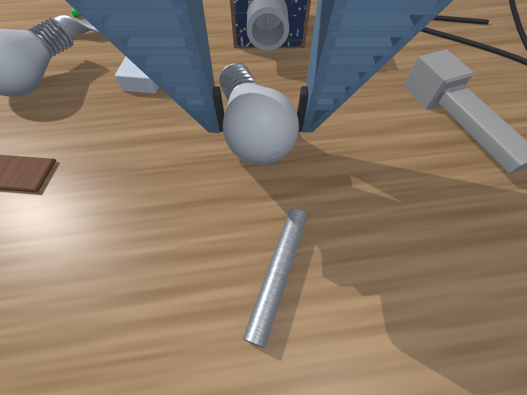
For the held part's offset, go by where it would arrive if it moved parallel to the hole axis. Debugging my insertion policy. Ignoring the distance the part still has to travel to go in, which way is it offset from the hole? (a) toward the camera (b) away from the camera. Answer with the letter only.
b

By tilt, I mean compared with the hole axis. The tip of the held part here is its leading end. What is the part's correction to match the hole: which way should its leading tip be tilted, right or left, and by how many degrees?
Right, 21.4 degrees

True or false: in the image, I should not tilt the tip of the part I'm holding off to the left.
True

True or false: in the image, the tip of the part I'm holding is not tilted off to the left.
False

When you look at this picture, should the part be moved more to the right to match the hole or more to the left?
right

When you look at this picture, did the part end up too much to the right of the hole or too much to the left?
left
